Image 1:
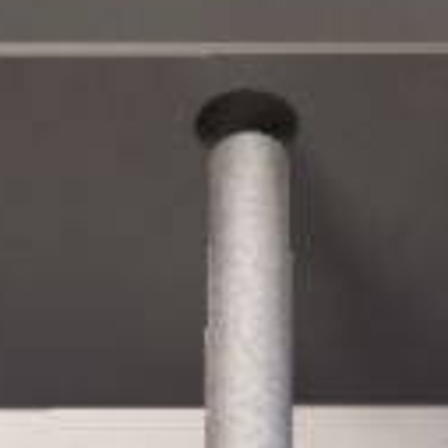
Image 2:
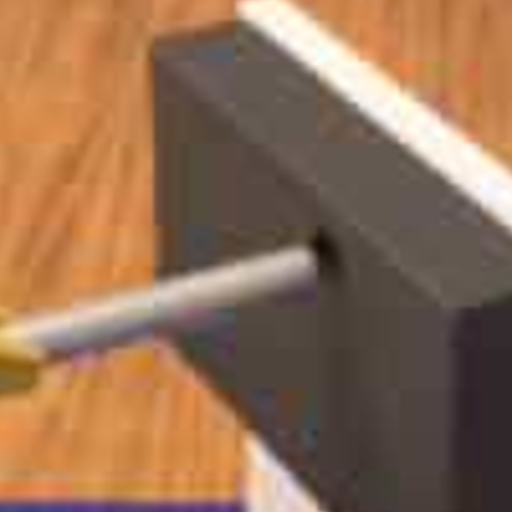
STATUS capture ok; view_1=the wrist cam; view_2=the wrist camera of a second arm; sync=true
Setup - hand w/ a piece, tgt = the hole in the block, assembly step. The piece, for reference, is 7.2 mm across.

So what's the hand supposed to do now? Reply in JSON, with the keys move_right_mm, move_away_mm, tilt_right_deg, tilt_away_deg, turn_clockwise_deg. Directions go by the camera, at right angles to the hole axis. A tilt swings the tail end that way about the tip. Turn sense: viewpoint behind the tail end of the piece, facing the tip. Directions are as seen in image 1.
{"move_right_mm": -0.2, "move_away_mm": -0.4, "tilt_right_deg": 0, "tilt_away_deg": 0, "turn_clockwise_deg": 0}
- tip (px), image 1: [249, 153]
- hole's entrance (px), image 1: [247, 128]
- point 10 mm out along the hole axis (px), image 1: [247, 208]
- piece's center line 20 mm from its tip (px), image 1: [249, 324]
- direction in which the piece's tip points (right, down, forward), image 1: [-0.02, -0.69, 0.72]
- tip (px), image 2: [309, 270]
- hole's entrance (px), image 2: [326, 262]
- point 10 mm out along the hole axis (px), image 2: [263, 279]
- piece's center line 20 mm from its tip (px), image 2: [180, 304]
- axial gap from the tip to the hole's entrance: 3 mm
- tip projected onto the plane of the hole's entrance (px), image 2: [327, 265]
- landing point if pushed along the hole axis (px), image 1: [249, 131]
